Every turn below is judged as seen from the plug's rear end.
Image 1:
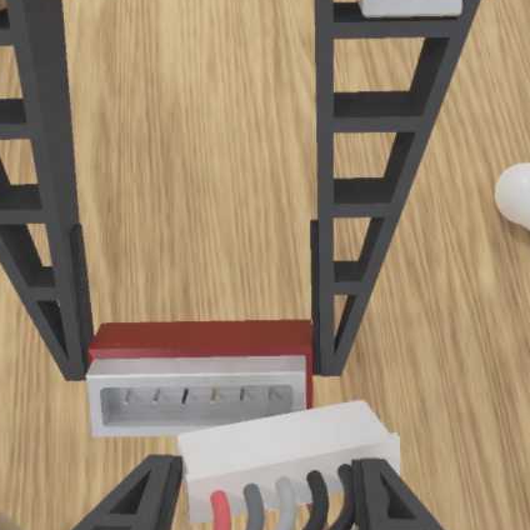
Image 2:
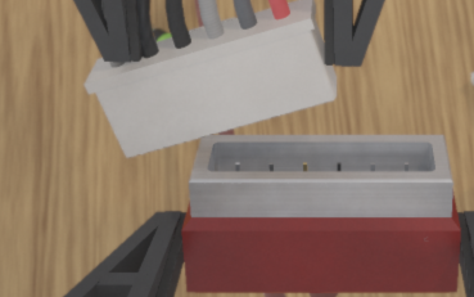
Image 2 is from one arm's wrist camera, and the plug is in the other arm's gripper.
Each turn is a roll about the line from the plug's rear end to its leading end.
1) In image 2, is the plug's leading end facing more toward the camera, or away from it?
Away

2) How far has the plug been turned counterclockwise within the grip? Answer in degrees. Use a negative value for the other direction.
3
